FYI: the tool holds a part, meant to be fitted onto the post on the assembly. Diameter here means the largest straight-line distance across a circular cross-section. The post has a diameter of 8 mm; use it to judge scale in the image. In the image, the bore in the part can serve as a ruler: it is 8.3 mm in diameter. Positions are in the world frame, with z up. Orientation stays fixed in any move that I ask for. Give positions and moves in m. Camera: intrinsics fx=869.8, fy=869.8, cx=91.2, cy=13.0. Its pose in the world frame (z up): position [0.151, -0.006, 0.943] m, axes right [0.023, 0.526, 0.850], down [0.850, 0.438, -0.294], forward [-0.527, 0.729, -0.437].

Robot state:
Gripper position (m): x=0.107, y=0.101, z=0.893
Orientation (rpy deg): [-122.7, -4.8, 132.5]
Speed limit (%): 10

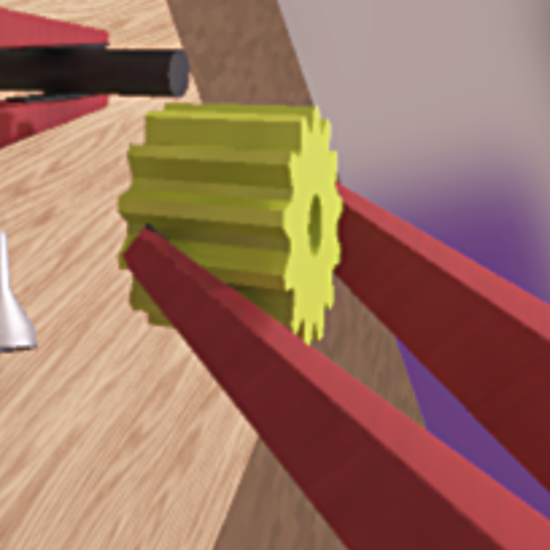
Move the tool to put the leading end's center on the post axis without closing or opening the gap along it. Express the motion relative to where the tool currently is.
x=-0.022, y=0.004, z=0.006
